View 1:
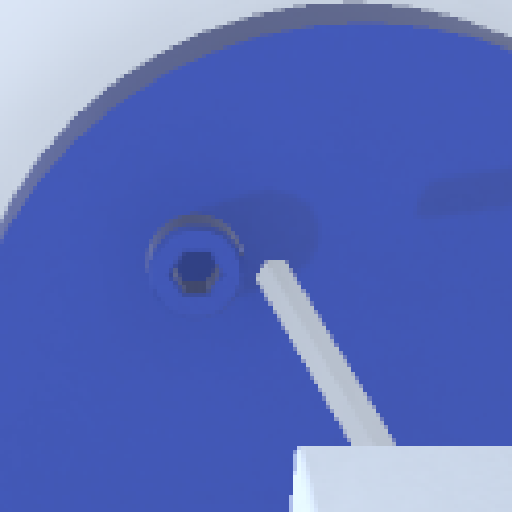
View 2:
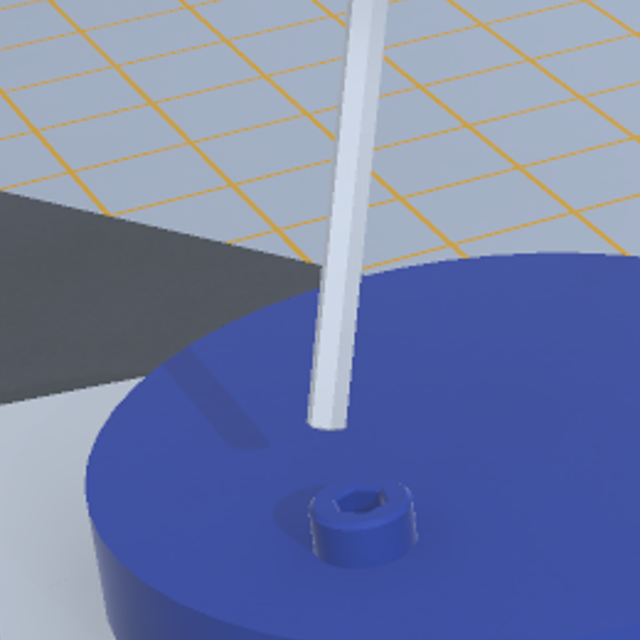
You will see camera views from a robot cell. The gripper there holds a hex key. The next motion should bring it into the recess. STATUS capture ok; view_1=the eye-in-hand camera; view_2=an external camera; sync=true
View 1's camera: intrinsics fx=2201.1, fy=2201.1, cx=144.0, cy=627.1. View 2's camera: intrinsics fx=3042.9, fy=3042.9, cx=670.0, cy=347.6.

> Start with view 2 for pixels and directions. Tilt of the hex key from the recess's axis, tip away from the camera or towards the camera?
towards
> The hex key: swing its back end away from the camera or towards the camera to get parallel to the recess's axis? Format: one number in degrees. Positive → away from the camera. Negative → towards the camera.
-17
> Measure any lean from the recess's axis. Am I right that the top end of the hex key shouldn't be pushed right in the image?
Yes
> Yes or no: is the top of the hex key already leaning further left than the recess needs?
no
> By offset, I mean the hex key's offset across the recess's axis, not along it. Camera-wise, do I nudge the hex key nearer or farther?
nearer
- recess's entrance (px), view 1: x=196, y=273
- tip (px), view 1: x=273, y=274
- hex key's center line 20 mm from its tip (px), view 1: x=355, y=413
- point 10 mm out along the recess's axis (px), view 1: x=202, y=308
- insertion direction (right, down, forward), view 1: [-0.02, -0.42, 0.91]
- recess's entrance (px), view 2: x=360, y=499
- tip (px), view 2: x=325, y=426
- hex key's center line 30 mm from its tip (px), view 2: x=363, y=42
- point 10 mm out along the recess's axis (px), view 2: x=345, y=384
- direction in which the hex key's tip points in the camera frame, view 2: [-0.11, 0.98, 0.16]
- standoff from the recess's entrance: 3.6 mm
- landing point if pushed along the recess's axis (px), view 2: x=331, y=466
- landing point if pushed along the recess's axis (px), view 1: x=269, y=262
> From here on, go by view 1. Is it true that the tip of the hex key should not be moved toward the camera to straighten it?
Yes
